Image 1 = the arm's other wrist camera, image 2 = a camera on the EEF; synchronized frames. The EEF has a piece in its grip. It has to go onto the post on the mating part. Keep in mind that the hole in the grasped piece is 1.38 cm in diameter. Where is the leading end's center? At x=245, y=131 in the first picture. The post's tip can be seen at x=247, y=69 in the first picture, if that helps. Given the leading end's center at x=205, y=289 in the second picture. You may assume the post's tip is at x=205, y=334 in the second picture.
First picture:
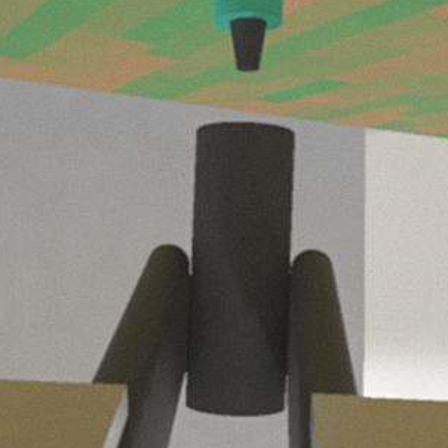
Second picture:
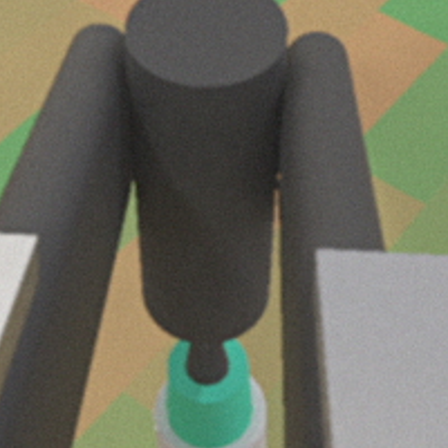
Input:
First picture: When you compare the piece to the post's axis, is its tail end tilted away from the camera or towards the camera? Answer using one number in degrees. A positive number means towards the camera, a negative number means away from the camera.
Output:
1
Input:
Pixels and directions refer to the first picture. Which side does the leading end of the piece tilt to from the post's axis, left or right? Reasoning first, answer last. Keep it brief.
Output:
Leading end at x=245, y=131
30 mm back along its center line: x=238, y=311
If it were straight, that would be at x=244, y=310
The difference has a component of 5.9 px left
At about 6.02 px/mm, that's 5.9 / 6.02 = 1.0 mm
Its tail end leans asin(1.0 / 30) = 2° that way, so its leading end points right
Answer: right
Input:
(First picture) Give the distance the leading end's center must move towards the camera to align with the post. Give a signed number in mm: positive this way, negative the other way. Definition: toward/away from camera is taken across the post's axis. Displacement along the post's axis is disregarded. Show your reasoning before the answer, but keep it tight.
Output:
The first picture: leading end at x=245, y=131, post at x=247, y=69
The second picture: leading end at x=205, y=289, post at x=205, y=334
Let g be the gap along the axis, d the offset away from the first picture's camera, and s the offset to the right in the first picture
s ≈ -0.3 mm
In the first picture it looks 10.0 mm out along the axis: 0.97 g + 0.24 d = 10.0
In the second picture it looks 5.6 mm out along the axis: 0.55 g + 0.83 d + 0.11 s = 5.6
Solving: g = 10.3 mm, d = -0.1 mm
Answer: -0.1
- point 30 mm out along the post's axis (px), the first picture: x=246, y=248
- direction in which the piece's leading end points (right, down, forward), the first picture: [0.04, -1.00, 0.03]
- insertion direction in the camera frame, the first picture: [0.01, -1.00, 0.01]
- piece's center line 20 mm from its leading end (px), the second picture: x=205, y=190
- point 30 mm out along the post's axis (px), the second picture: x=197, y=189
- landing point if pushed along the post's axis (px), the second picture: x=207, y=334
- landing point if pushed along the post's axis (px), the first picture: x=246, y=69
